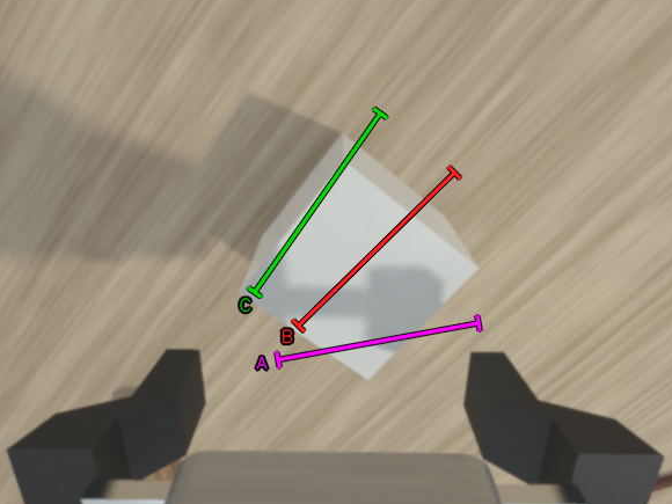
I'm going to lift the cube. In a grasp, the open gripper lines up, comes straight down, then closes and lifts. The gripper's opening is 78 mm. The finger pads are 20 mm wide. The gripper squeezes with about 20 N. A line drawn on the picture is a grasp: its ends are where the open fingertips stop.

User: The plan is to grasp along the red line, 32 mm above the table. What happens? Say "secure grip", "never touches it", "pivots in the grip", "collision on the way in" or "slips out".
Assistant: secure grip
